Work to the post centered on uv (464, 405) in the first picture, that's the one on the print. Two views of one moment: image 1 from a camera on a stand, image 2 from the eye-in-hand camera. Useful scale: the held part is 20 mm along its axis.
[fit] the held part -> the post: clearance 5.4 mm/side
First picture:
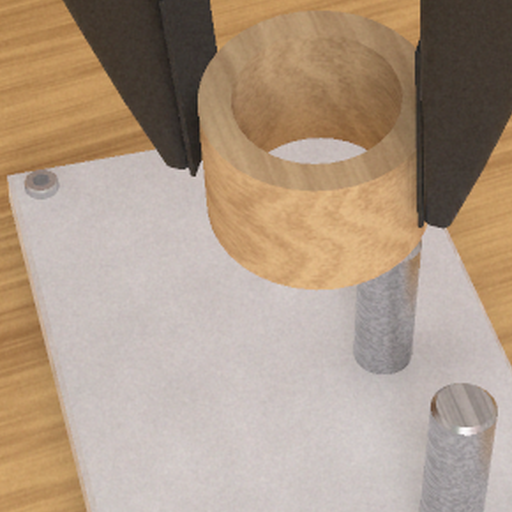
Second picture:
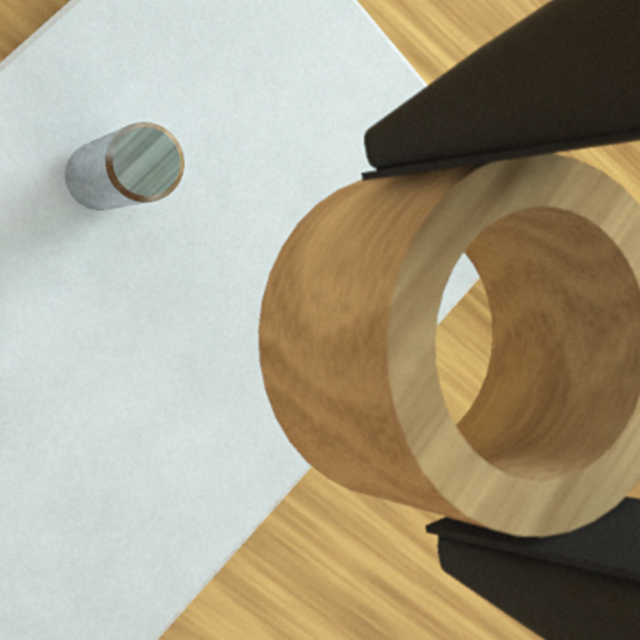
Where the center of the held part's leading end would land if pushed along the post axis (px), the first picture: [310, 413]
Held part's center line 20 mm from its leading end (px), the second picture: [548, 343]
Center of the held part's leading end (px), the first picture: [318, 199]
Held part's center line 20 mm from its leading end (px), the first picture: [316, 97]
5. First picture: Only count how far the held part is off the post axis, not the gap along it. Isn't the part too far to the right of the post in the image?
No
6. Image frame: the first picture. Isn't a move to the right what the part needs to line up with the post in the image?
Yes
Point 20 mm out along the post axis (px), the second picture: [194, 147]
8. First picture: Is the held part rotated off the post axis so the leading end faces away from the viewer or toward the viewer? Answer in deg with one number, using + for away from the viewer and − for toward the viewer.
8
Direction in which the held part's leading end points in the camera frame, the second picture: [-0.51, 0.03, 0.86]
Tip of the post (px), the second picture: [146, 161]
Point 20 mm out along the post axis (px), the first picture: [476, 310]
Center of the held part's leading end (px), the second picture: [400, 335]
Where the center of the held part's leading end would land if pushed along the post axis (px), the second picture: [247, 314]
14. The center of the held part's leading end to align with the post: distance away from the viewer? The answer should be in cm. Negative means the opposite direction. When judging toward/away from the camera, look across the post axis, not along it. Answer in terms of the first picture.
0.42
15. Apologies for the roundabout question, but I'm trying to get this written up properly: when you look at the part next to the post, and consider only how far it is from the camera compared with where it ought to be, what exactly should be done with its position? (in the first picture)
Move it farther from the camera
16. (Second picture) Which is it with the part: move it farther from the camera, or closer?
Move it closer to the camera, 11.4 mm.
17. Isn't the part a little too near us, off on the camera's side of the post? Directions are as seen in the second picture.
No
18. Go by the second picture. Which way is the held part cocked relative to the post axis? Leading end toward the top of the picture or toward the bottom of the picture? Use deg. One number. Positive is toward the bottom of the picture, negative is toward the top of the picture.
1
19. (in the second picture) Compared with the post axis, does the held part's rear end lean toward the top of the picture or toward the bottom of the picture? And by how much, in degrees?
Up, 1°
